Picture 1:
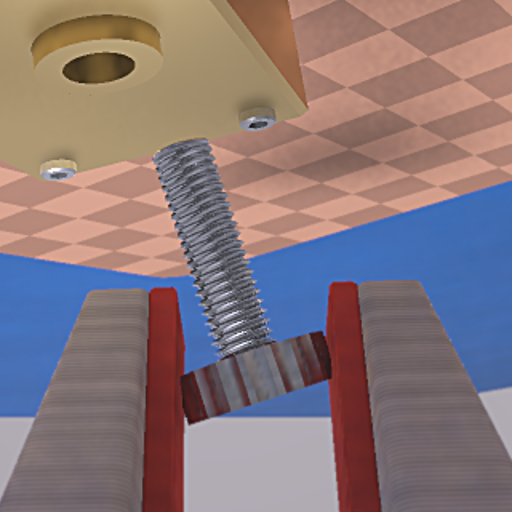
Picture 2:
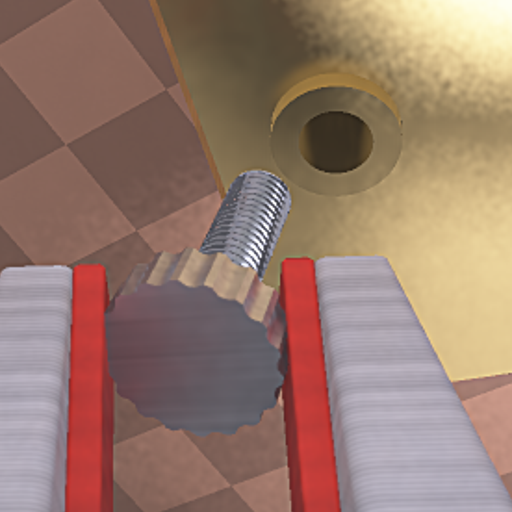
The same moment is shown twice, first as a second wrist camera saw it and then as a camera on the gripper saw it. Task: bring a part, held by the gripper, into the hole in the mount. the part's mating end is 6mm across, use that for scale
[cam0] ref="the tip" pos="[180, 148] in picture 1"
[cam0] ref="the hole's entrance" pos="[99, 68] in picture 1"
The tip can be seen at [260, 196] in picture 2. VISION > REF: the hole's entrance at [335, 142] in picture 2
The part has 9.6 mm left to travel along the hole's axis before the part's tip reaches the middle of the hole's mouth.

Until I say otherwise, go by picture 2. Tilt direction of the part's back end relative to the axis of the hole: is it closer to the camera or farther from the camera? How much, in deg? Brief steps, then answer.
Tip at [260, 196]
20 mm back along its center line: [205, 321]
If it were straight, that would be at [248, 343]
The difference has a component of 15.5 px closer to the camera
At about 9.67 px/mm, that's 15.5 / 9.67 = 1.6 mm
Its back end leans asin(1.6 / 20) = 5° that way, so its tip points farther from the camera
Final answer: Closer, 5 degrees
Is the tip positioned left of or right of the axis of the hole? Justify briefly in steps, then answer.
Tip at [260, 196], hole at [335, 142]
Gap along the axis ≈ 9.6 mm
Pushed straight in, it lands at [265, 140]
Its miss has a component of 70.3 px left
Scale that way ≈ 10.26 px/mm
Offset = 70.3 / 10.26 = 6.9 mm
Final answer: Left
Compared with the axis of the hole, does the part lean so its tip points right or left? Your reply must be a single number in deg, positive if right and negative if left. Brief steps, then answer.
Tip at [260, 196]
20 mm back along its center line: [205, 321]
If it were straight, that would be at [248, 343]
The difference has a component of 43.2 px left
At about 12.83 px/mm, that's 43.2 / 12.83 = 3.4 mm
Its back end leans asin(3.4 / 20) = 10° that way, so its tip points right
Final answer: 10
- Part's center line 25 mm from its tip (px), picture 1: [263, 400]
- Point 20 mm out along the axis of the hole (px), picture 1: [122, 263]
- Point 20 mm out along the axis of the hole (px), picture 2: [336, 270]
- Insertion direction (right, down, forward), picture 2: [0.14, -0.55, 0.82]
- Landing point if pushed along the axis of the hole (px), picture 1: [167, 58]
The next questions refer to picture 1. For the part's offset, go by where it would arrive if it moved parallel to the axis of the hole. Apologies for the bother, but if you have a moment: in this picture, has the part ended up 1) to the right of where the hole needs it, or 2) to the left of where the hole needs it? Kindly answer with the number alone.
1
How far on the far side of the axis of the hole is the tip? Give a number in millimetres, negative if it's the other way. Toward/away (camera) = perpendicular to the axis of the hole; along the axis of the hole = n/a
-0.4
